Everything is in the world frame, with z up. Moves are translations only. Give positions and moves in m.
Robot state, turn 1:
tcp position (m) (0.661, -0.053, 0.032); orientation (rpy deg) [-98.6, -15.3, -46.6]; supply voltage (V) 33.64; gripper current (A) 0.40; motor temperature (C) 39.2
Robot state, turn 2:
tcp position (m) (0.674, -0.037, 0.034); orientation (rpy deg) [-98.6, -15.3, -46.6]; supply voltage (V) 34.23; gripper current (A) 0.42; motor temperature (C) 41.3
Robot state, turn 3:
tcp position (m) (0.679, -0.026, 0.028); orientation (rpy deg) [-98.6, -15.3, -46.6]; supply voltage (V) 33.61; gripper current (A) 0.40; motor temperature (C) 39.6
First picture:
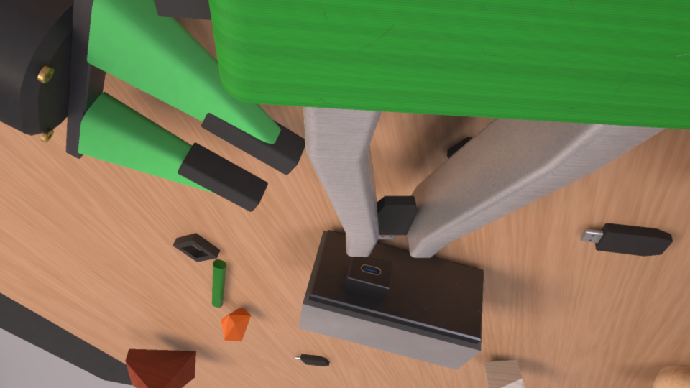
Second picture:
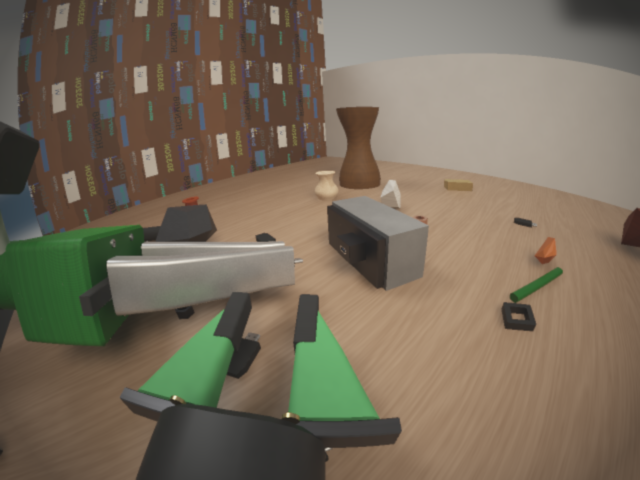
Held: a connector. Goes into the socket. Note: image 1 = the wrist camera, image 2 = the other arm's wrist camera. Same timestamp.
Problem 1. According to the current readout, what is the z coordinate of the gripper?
0.028 m
